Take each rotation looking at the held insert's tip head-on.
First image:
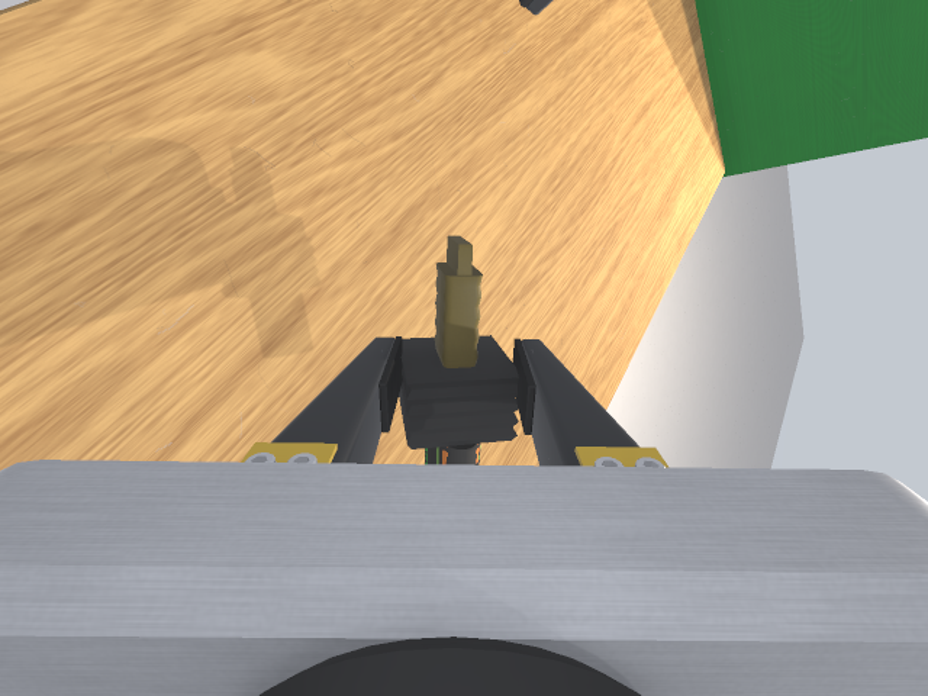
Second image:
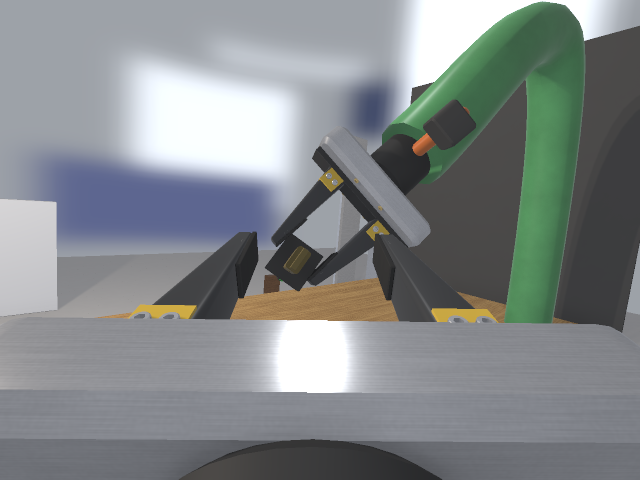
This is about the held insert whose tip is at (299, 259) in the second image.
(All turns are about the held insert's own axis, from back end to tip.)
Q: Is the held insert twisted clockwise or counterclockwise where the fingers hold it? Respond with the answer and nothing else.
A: counterclockwise

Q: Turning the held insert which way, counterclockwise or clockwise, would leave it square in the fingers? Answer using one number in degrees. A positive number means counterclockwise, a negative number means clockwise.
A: -12
